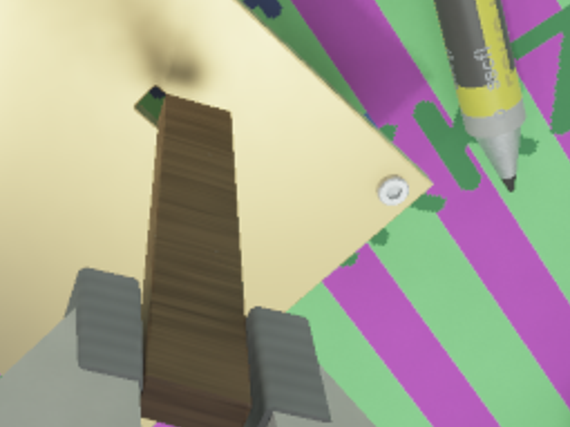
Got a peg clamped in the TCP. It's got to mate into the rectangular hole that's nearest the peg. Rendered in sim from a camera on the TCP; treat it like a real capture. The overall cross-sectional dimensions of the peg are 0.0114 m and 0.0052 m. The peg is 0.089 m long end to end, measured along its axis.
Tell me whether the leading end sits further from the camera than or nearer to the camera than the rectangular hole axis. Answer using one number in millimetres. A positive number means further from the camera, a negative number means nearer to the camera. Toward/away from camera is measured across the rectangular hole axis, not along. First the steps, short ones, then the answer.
Leading end at (194, 115), rectangular hole at (168, 117)
Gap along the axis ≈ 9.9 mm
Pushed straight in, it lands at (187, 93)
Its miss has a component of 16.7 px nearer to the camera
Scale that way ≈ 5.24 px/mm
Offset = 16.7 / 5.24 = 3.2 mm
Final answer: -3.2
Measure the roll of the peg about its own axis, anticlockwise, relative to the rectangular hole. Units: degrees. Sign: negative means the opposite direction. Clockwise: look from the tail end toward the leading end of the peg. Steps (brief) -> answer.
Across its leading end, its midline runs from (161, 106) to (227, 125)
Matched to the rectangular hole, that would run from (170, 93) to (218, 138)
So it's rolled about 28° anticlockwise
Final answer: 28
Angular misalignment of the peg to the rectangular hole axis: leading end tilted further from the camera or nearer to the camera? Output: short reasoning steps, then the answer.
If it were straight, the peg would be seen about 25° from end-on
It's seen about 20° from end-on
Its tail end leans 25 - 20 = 5° nearer to the camera, so its leading end points further from the camera
Final answer: Further
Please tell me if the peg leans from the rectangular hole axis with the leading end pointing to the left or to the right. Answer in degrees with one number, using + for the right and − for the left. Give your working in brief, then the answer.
Leading end at (194, 115)
50 mm back along its center line: (193, 245)
If it were straight, that would be at (244, 266)
The difference has a component of 42.6 px to the left
At about 7.71 px/mm, that's 42.6 / 7.71 = 5.5 mm
Its tail end leans asin(5.5 / 50) = 6° that way, so its leading end points to the right
Final answer: 6
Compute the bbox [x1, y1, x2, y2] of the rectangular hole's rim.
[133, 85, 202, 147]
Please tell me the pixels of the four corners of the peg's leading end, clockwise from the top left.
(166, 92), (232, 110), (222, 138), (157, 120)
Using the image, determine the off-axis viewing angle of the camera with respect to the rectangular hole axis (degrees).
24°
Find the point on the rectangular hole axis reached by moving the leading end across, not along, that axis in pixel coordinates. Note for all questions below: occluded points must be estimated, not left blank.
(174, 140)
